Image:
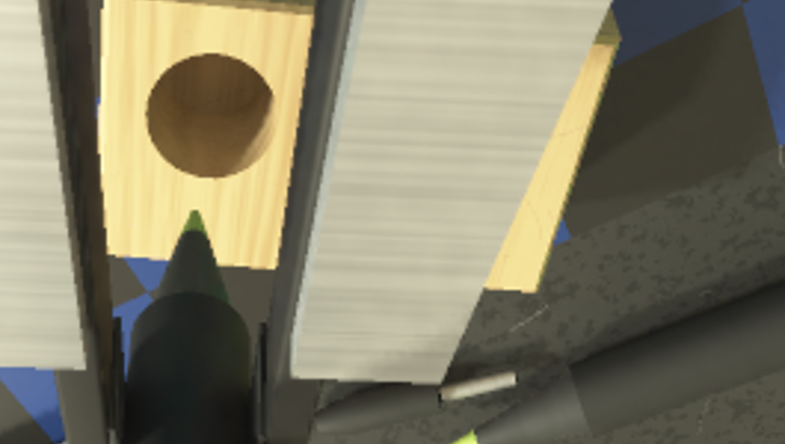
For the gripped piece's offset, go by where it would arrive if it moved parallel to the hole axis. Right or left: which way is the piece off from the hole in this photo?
It's off to the left.
